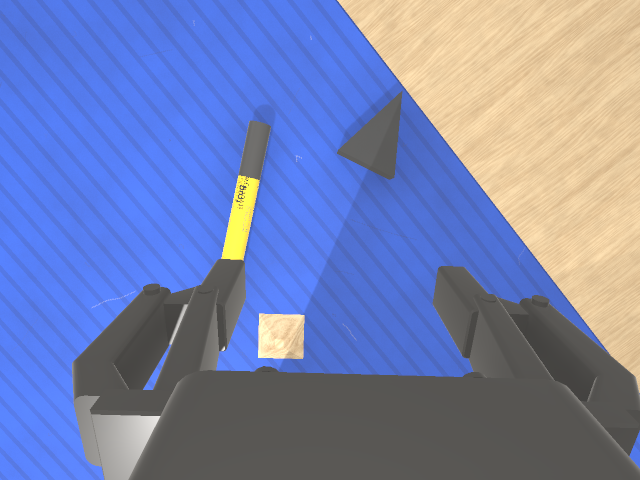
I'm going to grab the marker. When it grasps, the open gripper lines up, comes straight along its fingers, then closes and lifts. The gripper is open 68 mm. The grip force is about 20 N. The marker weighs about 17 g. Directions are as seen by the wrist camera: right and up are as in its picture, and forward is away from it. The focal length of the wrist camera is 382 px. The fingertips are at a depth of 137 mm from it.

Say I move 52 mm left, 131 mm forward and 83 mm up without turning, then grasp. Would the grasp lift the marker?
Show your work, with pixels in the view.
Open fingertips: (207, 141) and (304, 145)
Their height above the table: 21 mm
Way in: clear.
Between the pads: nothing. They close 3 mm short of it.
Answer: No.

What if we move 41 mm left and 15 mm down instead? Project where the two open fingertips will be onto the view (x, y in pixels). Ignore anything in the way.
(131, 321) and (321, 327)

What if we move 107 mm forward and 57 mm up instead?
(278, 172) and (384, 176)

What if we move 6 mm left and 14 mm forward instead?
(236, 276) and (408, 281)

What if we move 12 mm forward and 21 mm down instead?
(251, 331) and (425, 336)

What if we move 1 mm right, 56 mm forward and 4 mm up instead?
(269, 261) and (403, 265)

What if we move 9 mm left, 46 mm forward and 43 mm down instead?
(244, 361) and (387, 365)

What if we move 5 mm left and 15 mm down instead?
(230, 322) and (419, 328)

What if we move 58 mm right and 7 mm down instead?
(408, 299) and (596, 304)
